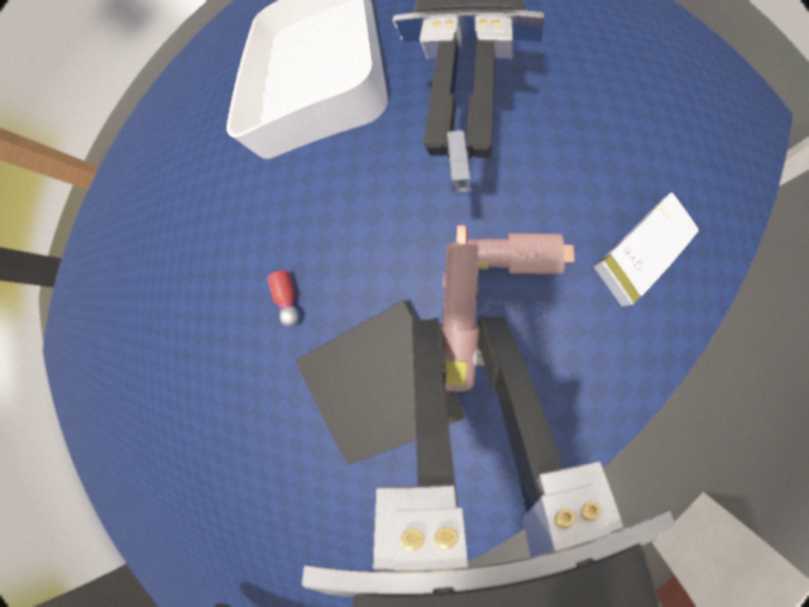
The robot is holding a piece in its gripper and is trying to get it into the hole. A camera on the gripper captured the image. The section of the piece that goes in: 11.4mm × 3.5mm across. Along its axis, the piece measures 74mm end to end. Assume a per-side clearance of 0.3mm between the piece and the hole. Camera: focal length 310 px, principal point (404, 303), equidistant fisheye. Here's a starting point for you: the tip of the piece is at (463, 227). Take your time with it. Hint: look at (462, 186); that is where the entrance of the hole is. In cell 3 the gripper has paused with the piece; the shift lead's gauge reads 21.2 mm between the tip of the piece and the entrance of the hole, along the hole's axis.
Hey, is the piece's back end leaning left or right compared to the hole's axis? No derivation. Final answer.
Left
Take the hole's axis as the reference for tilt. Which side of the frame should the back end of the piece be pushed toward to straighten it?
Right
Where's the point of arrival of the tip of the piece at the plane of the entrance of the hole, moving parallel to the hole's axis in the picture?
(459, 185)
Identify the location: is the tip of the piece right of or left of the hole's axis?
Left
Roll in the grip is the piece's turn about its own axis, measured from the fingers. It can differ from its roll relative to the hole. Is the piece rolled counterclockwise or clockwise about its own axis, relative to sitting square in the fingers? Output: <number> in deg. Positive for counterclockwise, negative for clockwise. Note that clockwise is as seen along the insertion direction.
18
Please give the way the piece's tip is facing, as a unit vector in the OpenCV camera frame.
[0.03, -0.99, -0.12]
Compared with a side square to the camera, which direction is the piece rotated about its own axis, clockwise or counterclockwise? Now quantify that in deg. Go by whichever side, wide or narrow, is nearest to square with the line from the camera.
Counterclockwise, 8 degrees
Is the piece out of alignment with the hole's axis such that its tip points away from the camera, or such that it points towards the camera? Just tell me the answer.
Towards
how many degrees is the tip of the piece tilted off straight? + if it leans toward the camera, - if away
+9°
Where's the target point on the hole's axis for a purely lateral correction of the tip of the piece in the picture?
(465, 227)
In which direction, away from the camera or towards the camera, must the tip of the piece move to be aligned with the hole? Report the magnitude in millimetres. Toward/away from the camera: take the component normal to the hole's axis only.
Away, 0.8 mm
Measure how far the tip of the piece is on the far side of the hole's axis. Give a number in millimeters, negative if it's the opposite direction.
-0.8
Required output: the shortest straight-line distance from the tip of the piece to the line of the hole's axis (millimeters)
1.5 mm
